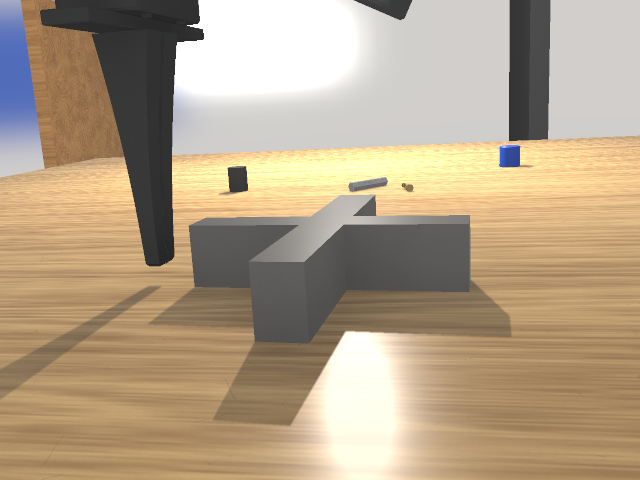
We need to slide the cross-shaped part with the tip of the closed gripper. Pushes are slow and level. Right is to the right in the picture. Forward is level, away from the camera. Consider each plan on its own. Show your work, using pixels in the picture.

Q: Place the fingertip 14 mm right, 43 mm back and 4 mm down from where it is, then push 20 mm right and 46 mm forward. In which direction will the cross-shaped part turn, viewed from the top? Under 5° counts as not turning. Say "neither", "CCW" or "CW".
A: Center of mass: [328, 252]
Path: [170, 294] to [230, 266]
Looking along the push, its line passes 55 mm left of the center of mass.
Pushing on the left turns it clockwise.
Answer: CW

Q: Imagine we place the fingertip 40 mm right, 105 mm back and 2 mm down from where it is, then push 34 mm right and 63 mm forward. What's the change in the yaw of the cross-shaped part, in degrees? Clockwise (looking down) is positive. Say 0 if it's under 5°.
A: Center of mass: [328, 252]
Path: [203, 336] to [303, 282]
The line of the push goes through the center of mass.
The fingertip meets that side 76° from head-on, so it slides along it, and the force ends up right of the center of mass.
That turns it counterclockwise.
Answer: -6

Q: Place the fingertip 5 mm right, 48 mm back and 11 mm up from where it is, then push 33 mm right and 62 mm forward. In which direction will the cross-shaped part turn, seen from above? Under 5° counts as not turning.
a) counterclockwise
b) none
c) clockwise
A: Center of mass: [328, 252]
Path: [142, 265] to [236, 232]
Looking along the push, its line passes 58 mm left of the center of mass.
Pushing on the left turns it clockwise.
Answer: c

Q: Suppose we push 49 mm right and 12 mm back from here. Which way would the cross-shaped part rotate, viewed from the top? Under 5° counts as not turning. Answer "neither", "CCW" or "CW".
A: Center of mass: [328, 252]
Path: [160, 262] to [254, 263]
Looking along the push, its line passes 1 mm right of the center of mass.
That leaves almost no lever to turn it.
Answer: neither

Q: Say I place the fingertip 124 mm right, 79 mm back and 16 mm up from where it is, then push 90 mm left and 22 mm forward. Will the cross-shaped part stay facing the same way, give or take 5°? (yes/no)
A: Center of mass: [328, 252]
Path: [428, 256] to [205, 255]
Looking along the push, its line passes 48 mm left of the center of mass.
Pushing on the left turns it clockwise.
Answer: no
